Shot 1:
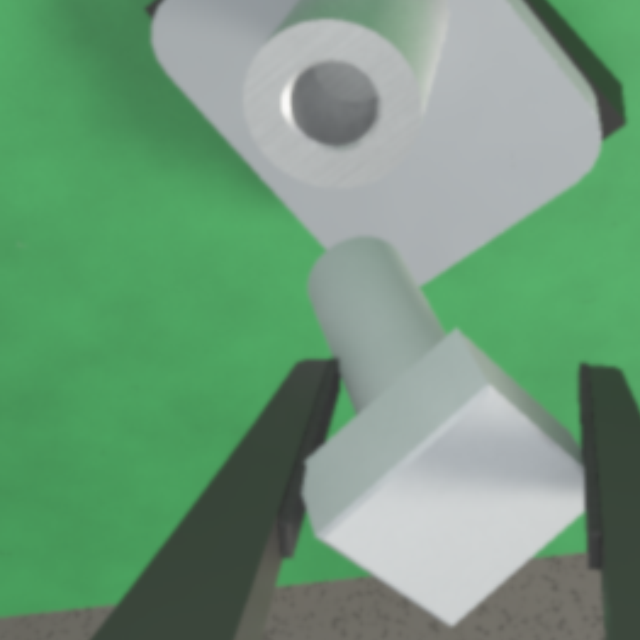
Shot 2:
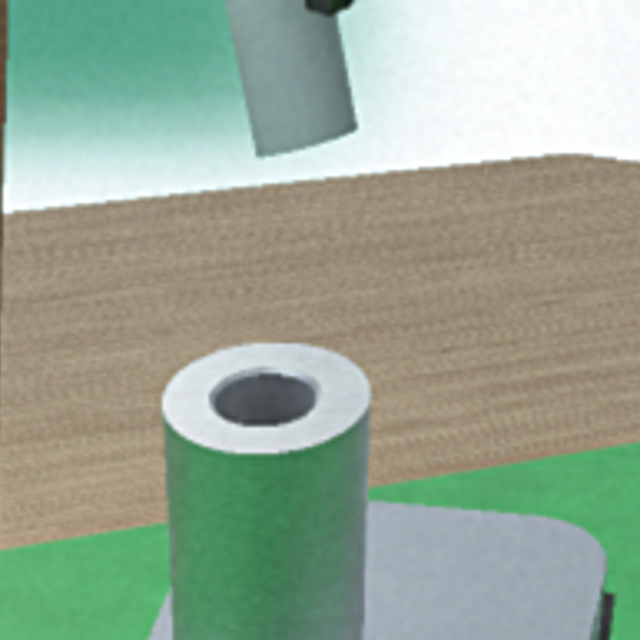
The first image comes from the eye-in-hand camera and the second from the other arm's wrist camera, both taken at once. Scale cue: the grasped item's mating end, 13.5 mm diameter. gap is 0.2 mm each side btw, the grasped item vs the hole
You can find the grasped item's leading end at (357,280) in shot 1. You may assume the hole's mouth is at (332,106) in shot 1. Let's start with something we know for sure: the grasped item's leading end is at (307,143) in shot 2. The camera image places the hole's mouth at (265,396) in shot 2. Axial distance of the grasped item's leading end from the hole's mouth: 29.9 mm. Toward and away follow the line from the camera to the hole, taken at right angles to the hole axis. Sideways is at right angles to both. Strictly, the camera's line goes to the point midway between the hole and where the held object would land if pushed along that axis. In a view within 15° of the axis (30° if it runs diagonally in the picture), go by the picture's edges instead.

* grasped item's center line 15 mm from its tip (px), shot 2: (285,29)
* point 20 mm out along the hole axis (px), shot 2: (264,267)

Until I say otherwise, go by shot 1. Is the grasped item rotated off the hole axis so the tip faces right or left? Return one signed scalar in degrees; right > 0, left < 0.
-23

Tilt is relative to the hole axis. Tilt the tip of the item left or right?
Right
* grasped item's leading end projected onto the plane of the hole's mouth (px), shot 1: (385,187)

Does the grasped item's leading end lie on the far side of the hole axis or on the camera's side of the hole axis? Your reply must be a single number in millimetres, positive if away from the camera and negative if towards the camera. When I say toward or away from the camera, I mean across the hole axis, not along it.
9.7

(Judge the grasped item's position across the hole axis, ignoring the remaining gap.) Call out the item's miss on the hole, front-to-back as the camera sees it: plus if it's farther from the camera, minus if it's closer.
+9.7 mm
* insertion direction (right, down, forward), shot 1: [0.07, -0.35, 0.93]
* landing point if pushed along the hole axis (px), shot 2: (305,337)
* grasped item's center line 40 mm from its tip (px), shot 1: (455,484)
